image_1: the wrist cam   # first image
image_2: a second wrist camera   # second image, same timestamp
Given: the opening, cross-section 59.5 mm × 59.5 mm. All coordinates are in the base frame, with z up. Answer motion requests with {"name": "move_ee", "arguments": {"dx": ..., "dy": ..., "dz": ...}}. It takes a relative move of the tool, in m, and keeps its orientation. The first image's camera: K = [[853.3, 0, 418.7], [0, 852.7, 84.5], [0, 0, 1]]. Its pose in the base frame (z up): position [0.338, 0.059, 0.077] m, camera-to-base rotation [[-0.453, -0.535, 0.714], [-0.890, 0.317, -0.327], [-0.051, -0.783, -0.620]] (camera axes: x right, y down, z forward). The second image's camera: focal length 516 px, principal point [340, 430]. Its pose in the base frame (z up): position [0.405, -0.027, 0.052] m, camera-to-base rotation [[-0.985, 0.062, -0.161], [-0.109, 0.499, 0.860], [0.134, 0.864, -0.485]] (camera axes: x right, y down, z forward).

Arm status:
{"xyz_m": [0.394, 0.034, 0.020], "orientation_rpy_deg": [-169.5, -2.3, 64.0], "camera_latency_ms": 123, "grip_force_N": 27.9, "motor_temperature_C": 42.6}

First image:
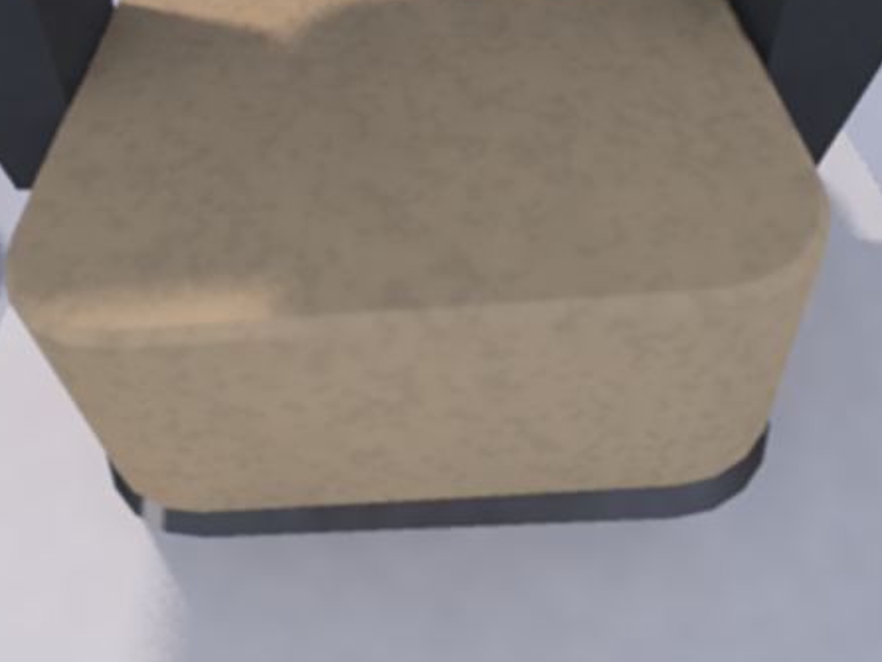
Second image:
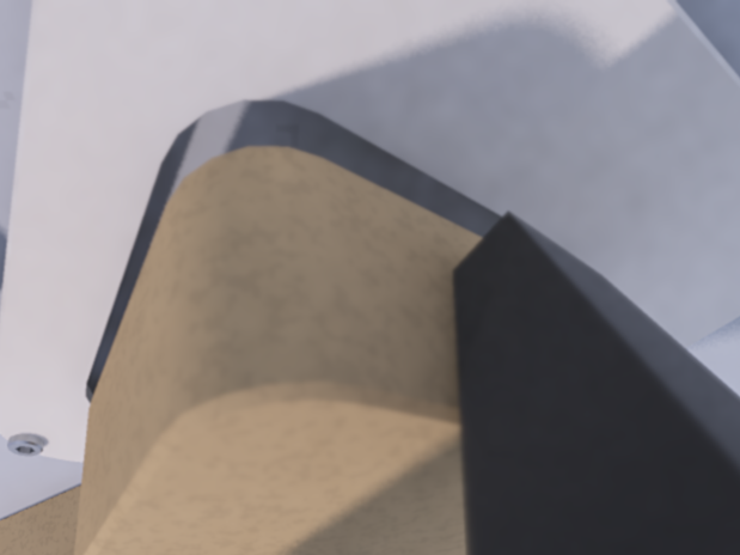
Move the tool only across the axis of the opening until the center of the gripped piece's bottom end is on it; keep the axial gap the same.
{"name": "move_ee", "arguments": {"dx": 0.000, "dy": 0.000, "dz": 0.000}}
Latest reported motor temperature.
42.6 C
